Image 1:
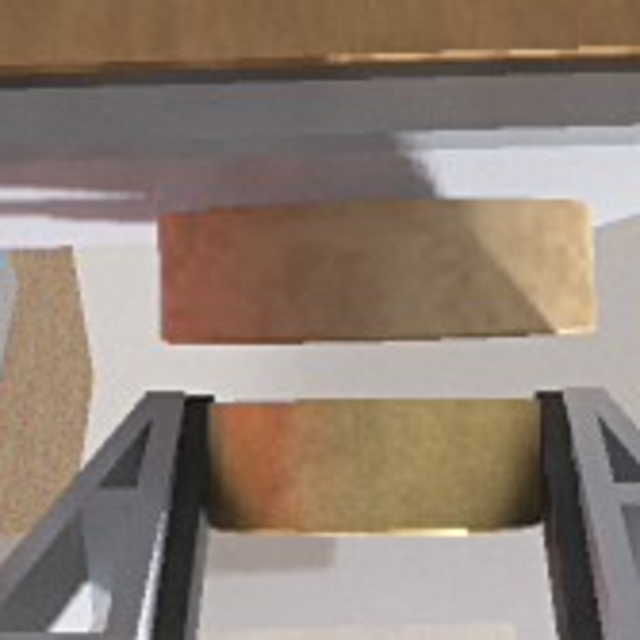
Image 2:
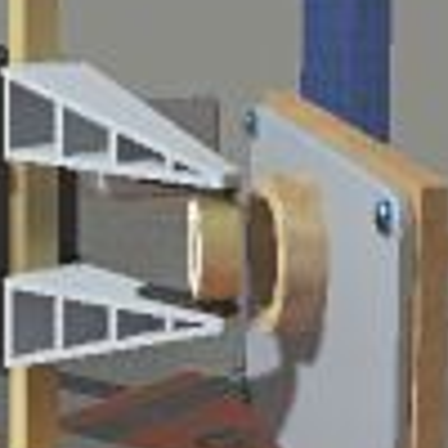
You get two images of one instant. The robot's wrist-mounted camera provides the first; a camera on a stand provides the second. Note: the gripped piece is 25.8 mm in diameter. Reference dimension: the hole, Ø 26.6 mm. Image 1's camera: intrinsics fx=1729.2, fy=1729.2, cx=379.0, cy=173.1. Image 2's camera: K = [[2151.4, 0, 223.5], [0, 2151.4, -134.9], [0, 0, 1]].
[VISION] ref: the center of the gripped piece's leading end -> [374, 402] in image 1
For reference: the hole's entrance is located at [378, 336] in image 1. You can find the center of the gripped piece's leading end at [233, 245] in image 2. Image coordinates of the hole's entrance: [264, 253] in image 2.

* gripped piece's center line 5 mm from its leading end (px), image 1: [375, 466]
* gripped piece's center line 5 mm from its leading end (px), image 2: [212, 246]
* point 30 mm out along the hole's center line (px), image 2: [136, 256]
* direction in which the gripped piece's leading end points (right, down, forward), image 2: [0.99, 0.00, 0.13]
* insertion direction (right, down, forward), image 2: [0.98, 0.01, 0.21]
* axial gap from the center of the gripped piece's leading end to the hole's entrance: 4.9 mm
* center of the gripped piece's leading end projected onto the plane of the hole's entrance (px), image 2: [253, 245]
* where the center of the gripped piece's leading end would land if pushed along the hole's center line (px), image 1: [372, 339]

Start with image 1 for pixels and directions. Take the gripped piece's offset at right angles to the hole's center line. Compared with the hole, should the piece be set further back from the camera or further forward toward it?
Further back

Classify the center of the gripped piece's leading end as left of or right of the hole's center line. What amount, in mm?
left, 0.4 mm

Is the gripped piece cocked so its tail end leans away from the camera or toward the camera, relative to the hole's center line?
toward
